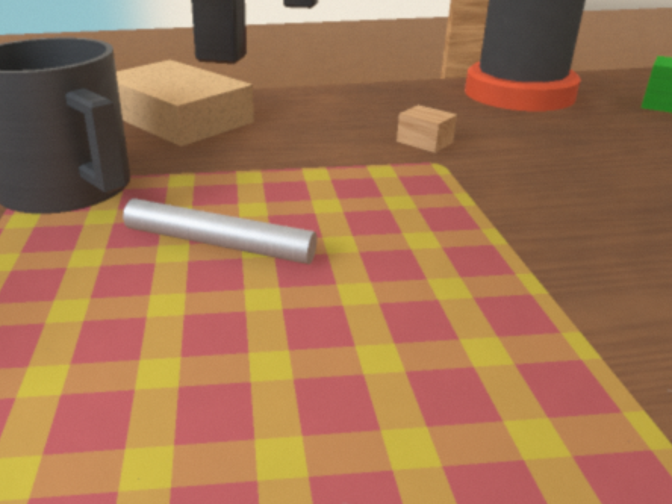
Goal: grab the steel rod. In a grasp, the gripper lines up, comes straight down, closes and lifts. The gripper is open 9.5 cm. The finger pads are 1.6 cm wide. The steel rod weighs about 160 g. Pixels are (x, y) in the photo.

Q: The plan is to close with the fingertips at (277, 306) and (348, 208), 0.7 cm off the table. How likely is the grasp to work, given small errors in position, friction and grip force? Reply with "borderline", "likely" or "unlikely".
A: borderline
